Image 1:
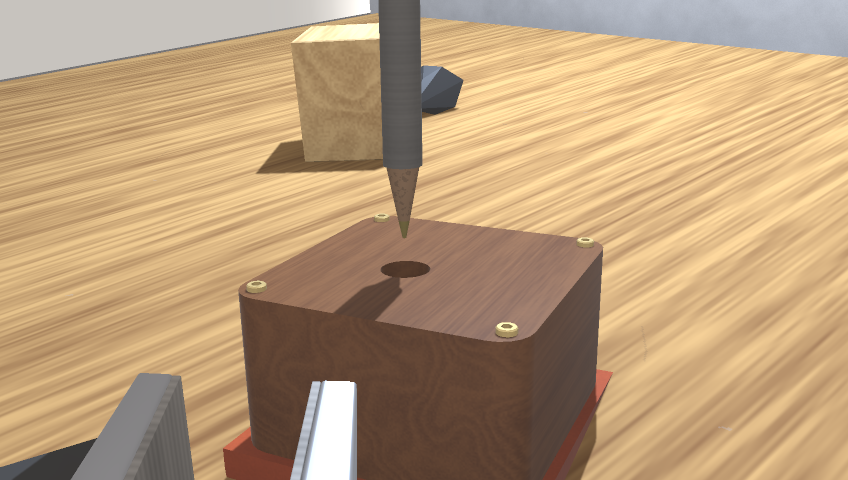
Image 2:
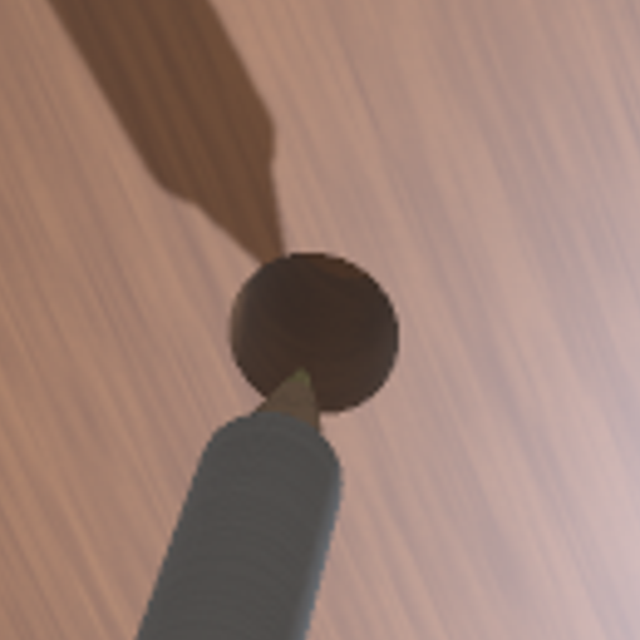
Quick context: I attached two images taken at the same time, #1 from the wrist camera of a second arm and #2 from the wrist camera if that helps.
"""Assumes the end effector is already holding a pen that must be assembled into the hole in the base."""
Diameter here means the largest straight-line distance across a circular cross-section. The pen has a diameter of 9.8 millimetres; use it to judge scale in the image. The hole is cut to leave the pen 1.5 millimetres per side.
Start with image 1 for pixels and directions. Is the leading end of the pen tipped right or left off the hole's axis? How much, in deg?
0.0°

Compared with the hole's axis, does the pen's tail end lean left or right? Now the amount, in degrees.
0.0°

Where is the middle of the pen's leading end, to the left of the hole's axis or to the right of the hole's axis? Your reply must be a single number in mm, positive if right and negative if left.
0

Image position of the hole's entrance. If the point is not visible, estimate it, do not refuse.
(405, 269)

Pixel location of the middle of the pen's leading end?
(404, 237)

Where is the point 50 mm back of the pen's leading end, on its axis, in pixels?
(400, 35)

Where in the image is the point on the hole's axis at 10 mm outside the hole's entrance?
(404, 232)

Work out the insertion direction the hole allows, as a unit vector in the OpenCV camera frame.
[0.01, 0.95, 0.30]

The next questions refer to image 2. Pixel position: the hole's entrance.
(314, 334)

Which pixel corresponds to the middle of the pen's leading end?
(302, 376)

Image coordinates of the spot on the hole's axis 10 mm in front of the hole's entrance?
(298, 383)

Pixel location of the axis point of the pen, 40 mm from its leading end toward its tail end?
(228, 619)

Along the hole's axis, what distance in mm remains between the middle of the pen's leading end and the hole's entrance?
8 mm

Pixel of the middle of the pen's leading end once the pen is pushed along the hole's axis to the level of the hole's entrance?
(315, 334)

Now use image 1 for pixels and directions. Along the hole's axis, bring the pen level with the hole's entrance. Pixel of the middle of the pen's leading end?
(405, 269)

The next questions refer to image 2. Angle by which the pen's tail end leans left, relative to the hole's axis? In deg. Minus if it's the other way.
-0.3
